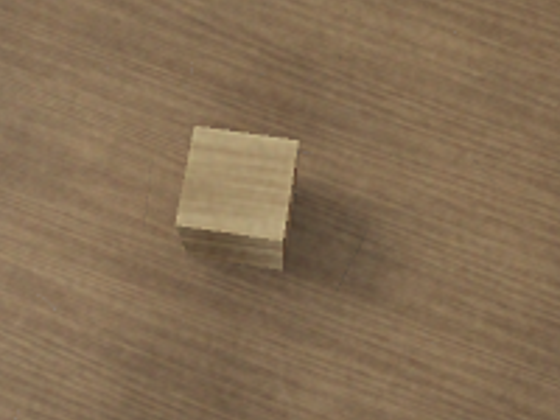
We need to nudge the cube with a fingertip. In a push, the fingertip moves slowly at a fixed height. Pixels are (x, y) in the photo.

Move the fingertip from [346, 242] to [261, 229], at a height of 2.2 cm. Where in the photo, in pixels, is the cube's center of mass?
[240, 201]

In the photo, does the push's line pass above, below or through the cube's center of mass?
Below it

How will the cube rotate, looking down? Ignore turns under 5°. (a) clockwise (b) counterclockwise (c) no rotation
a
